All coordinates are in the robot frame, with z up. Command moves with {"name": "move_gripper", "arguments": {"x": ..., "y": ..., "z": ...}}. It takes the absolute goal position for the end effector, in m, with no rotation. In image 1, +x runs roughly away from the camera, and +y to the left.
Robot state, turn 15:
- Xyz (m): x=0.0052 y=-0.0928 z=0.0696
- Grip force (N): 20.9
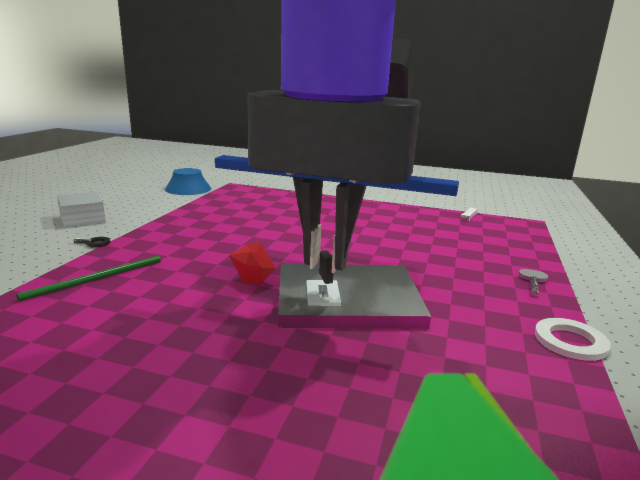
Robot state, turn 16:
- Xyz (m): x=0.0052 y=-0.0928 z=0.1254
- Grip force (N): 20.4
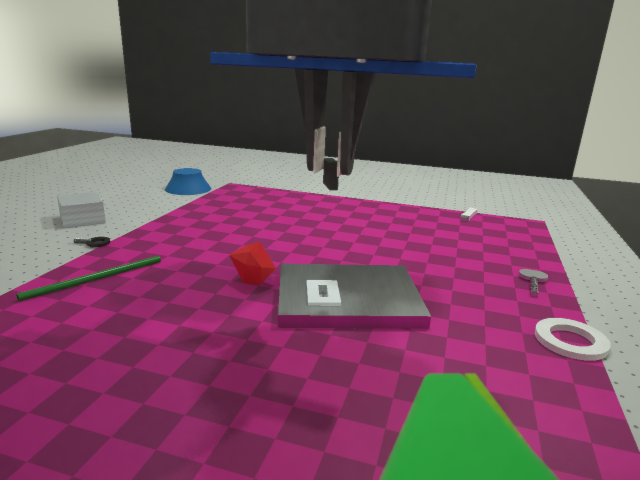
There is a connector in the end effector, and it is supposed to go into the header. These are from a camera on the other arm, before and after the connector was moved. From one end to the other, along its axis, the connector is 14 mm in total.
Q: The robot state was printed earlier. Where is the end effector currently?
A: x=0.0052 y=-0.0928 z=0.1254

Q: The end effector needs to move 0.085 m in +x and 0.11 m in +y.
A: {"name": "move_gripper", "arguments": {"x": 0.0902, "y": 0.0172, "z": 0.1254}}

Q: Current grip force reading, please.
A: 20.4 N

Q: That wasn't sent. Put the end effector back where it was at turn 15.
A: {"name": "move_gripper", "arguments": {"x": 0.0052, "y": -0.0928, "z": 0.0696}}
